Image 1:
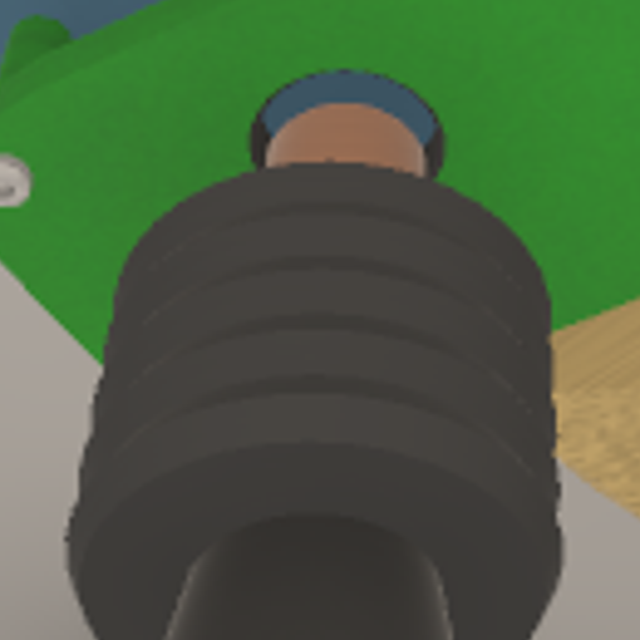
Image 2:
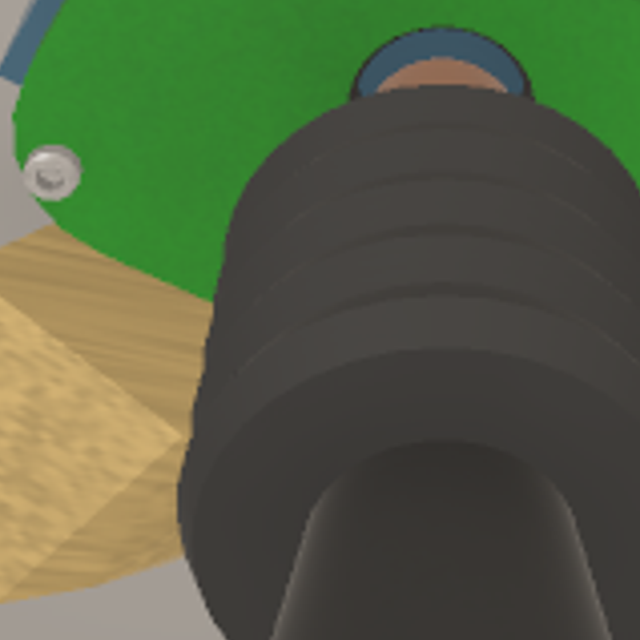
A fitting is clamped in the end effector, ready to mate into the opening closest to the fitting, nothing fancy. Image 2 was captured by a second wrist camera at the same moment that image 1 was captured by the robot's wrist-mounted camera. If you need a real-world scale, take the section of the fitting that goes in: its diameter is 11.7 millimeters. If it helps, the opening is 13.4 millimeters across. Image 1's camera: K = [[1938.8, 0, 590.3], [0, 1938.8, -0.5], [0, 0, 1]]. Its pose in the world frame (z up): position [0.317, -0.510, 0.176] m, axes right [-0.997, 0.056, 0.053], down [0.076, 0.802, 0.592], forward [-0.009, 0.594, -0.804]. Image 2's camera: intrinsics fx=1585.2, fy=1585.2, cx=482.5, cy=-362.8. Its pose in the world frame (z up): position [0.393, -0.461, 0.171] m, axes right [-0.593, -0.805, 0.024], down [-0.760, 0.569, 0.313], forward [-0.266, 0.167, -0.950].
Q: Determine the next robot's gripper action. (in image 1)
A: It's lined up and straight, so slide it straight in.
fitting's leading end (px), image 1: x=346, y=161
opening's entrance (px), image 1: x=347, y=146
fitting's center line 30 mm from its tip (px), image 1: x=322, y=485
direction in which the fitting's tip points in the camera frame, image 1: [-0.05, -0.59, 0.80]
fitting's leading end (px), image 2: x=441, y=121
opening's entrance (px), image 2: x=441, y=108
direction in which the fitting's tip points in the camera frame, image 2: [-0.02, -0.31, 0.95]
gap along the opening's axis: 1.7 mm
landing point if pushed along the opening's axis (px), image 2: x=441, y=108
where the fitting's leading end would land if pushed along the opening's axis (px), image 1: x=347, y=146
